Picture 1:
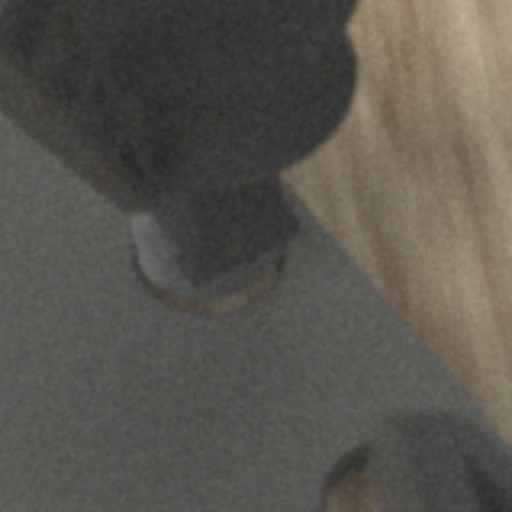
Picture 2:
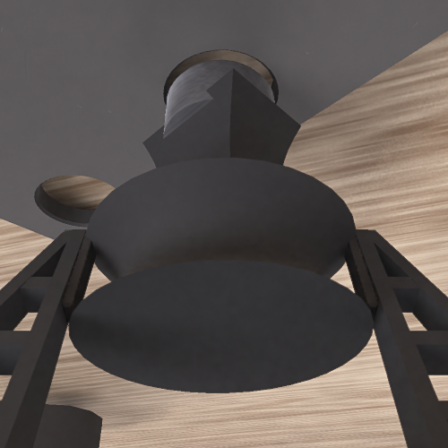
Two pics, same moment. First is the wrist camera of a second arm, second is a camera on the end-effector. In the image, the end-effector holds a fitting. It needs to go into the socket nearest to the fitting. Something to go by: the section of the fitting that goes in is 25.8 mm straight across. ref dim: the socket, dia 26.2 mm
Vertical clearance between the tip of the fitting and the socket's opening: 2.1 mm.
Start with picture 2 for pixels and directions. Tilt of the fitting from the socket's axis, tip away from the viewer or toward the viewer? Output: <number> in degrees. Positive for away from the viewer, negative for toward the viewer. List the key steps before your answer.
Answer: Tip at (220, 102)
50 mm back along its center line: (220, 283)
If it were straight, that would be at (224, 291)
The difference has a component of 8.4 px toward the viewer
At about 2.4 px/mm, that's 8.4 / 2.4 = 3.5 mm
Its tail end leans asin(3.5 / 50) = 4° that way, so its tip points away from the viewer
=> +4

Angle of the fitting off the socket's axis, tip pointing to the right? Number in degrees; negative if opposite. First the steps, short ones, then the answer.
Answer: Tip at (220, 102)
50 mm back along its center line: (220, 283)
If it were straight, that would be at (224, 291)
The difference has a component of 4.5 px to the left
At about 5.39 px/mm, that's 4.5 / 5.39 = 0.8 mm
Its tail end leans asin(0.8 / 50) = 1° that way, so its tip points to the right
=> +1
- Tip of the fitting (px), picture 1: (208, 247)
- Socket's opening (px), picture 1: (208, 254)
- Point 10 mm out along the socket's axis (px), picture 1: (209, 217)
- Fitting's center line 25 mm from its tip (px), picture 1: (201, 150)
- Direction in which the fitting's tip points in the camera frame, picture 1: [0.13, 0.58, 0.80]
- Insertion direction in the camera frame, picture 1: [0.06, 0.58, 0.81]
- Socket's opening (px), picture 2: (221, 96)
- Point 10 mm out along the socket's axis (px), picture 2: (221, 127)
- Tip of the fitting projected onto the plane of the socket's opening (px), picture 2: (220, 96)
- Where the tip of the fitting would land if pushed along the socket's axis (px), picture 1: (208, 255)
